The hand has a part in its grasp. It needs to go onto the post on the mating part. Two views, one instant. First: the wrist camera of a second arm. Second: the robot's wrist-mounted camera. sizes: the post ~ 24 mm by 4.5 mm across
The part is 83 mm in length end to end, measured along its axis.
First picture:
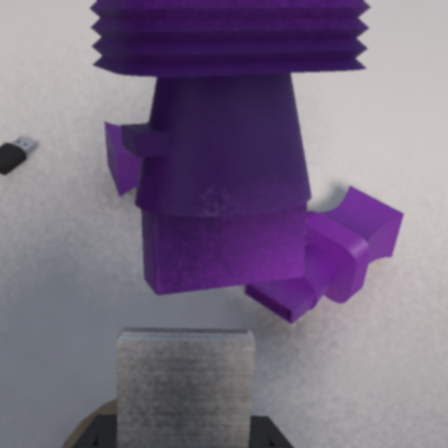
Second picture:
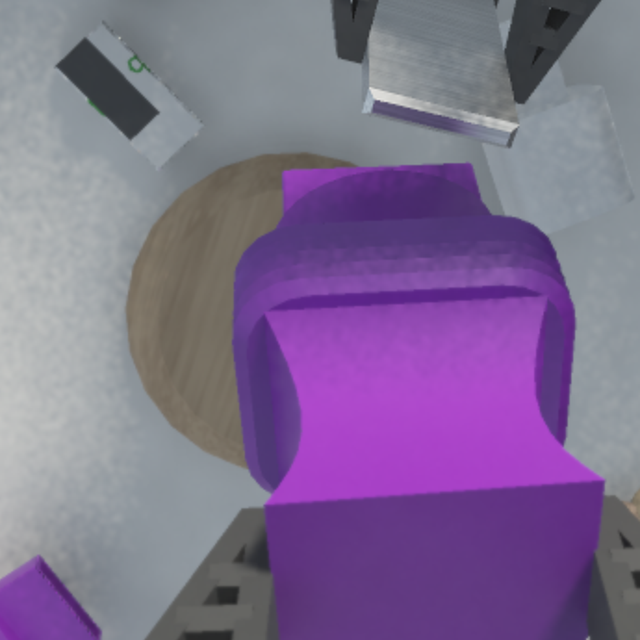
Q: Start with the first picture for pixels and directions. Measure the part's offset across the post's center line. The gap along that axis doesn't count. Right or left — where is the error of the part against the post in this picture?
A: Right

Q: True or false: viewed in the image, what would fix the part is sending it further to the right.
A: False

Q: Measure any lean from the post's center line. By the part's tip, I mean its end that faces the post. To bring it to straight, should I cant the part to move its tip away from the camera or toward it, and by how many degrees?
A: Tip toward the camera, 3°

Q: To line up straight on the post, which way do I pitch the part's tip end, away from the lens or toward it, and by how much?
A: Toward the lens, 3°

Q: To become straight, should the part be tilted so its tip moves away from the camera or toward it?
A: It should be tilted so its tip moves toward the camera.

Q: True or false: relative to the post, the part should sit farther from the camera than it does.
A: False

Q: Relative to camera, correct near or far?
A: Near

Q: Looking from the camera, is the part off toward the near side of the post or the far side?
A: Far side

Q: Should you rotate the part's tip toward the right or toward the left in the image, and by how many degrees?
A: Toward the left, 3°

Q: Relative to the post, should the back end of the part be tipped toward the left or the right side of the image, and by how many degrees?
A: Toward the right side, 3 degrees

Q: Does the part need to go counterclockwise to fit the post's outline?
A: No

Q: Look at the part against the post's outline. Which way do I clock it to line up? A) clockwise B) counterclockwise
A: A

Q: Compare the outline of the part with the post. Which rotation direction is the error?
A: Counterclockwise
